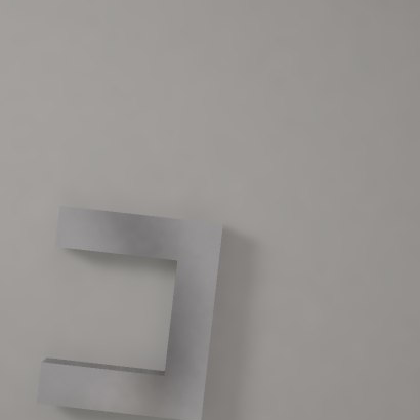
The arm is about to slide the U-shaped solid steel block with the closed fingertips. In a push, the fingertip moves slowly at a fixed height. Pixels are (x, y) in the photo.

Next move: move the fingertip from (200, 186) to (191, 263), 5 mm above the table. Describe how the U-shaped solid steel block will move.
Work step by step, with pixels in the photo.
In the photo, it goes mostly down.
The center of mass is at (146, 314).
The push's line passes right of the center of mass.
Pushing down, right of the center of mass, turns it clockwise.
Answer: It slides, and turns clockwise by about 10° (seen from above).
